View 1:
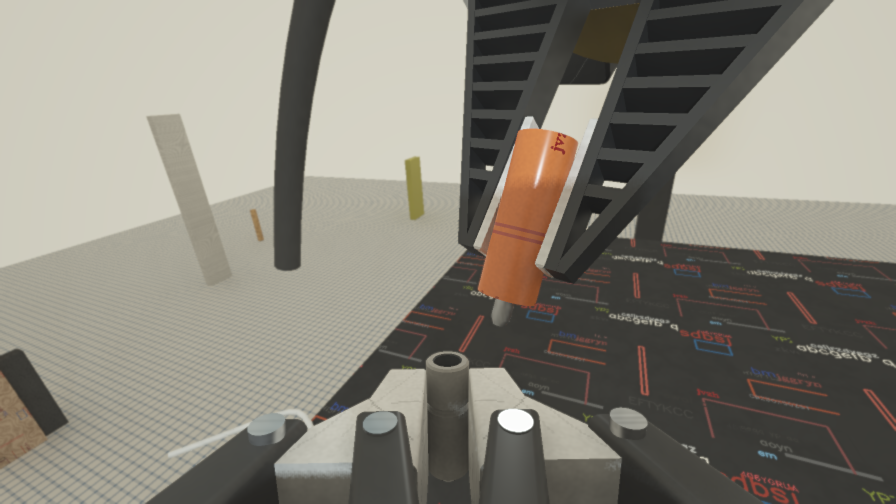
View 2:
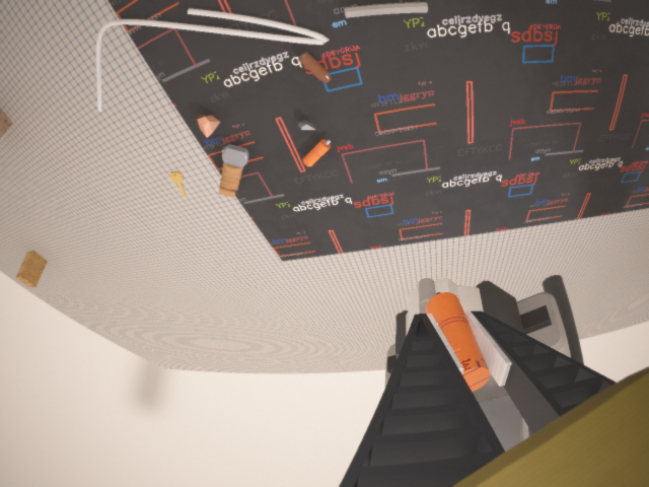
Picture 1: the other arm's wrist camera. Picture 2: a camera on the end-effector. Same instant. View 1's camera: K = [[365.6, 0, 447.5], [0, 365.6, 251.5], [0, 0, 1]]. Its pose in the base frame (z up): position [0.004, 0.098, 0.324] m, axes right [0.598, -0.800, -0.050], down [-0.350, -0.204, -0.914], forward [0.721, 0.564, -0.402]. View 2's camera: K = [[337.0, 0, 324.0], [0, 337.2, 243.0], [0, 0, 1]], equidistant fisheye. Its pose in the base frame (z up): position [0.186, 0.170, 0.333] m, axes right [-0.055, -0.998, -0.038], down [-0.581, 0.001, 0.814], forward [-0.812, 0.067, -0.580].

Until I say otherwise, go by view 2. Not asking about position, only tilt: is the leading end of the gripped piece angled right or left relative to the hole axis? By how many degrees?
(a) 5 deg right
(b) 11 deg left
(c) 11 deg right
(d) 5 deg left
b

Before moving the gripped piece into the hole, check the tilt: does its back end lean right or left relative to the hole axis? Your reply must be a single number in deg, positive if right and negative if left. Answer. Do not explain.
+11
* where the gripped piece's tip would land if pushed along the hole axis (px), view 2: (438, 293)
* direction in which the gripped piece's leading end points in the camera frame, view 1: [-0.23, 0.97, 0.09]

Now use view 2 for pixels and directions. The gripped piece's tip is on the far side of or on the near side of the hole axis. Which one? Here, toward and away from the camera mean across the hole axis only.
near side

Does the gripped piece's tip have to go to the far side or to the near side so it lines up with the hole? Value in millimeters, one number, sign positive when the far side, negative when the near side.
+19.1
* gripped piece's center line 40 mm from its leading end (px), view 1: (543, 154)
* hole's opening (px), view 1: (447, 359)
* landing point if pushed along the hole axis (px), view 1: (498, 328)
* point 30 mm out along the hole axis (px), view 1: (445, 201)
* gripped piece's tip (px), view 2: (438, 294)
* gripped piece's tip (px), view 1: (498, 324)

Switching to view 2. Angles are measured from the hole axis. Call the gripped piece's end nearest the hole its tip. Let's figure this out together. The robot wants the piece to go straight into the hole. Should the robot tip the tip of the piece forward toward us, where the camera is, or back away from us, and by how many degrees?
Forward toward us, 10 degrees.

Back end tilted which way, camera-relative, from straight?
Toward the camera.
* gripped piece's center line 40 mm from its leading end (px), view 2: (467, 372)
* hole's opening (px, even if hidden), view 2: (428, 321)

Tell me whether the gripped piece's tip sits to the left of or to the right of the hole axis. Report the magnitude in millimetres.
right, 4.9 mm

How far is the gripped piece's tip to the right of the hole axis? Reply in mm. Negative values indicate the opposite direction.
+4.9

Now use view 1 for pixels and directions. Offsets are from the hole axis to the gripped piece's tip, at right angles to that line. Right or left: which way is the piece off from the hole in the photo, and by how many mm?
Right, 10.8 mm

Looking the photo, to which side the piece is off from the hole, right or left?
Right
